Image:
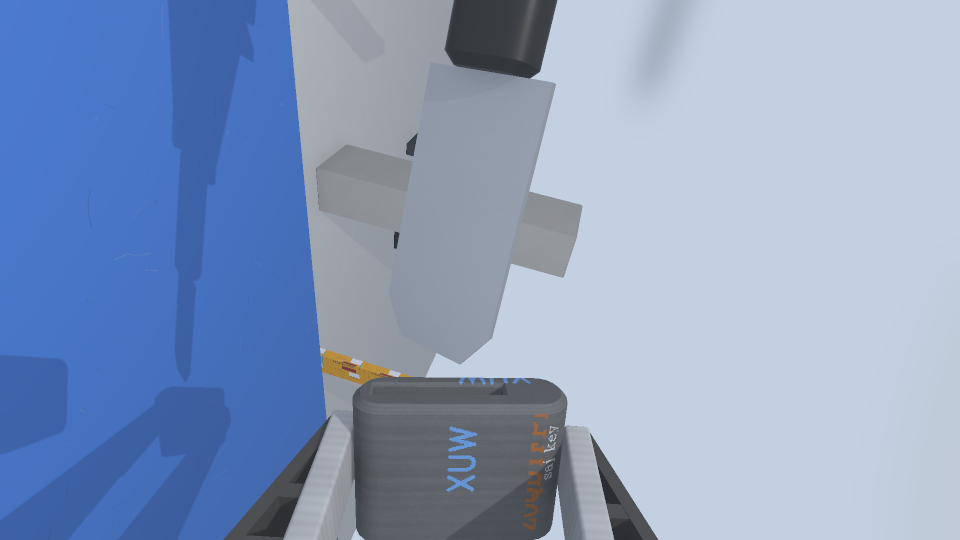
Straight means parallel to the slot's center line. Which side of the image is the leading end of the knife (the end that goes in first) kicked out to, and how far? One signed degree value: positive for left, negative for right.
10°
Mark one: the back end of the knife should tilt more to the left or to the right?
left
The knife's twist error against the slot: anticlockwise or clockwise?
The twist error is clockwise.
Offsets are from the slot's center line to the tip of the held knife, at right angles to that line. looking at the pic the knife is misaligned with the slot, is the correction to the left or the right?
to the right
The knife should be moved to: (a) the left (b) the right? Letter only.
b
